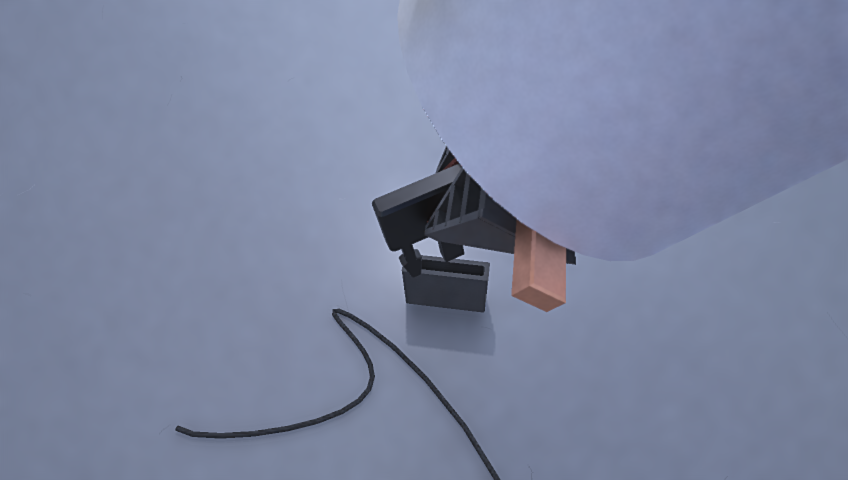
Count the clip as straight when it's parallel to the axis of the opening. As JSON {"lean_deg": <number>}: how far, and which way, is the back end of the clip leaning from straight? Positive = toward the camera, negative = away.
{"lean_deg": -2}
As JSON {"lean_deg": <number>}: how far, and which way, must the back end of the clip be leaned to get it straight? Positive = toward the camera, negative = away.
{"lean_deg": 2}
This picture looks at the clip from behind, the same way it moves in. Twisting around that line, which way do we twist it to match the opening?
Clockwise.
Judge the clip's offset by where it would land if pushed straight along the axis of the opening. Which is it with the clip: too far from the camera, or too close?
Too close to the camera, 34 mm.
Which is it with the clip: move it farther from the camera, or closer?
Move it farther from the camera, 34 mm.
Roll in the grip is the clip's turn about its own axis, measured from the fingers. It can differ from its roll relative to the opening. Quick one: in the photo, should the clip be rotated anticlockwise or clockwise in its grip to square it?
It should be rotated clockwise in its grip.
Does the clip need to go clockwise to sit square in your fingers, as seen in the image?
Yes
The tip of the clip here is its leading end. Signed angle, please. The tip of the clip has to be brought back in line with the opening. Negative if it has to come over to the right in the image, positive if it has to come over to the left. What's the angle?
8°
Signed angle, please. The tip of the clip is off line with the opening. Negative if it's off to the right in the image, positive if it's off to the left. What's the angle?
-8°
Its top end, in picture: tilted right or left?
left
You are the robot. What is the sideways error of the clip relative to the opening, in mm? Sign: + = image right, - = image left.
+3 mm
